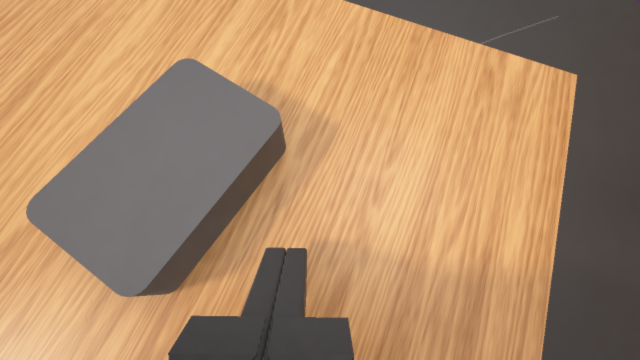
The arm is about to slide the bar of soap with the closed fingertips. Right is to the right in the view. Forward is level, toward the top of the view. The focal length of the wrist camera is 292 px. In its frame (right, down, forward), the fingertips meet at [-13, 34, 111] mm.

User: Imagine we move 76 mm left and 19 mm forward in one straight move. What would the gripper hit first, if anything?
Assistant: The bar of soap

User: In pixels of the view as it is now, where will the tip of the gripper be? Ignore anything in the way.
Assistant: [95, 221]

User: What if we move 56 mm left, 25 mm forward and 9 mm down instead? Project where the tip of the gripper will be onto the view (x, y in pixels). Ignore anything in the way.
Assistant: [162, 211]

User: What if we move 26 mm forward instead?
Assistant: [289, 203]

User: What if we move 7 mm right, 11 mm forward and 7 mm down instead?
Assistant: [305, 243]
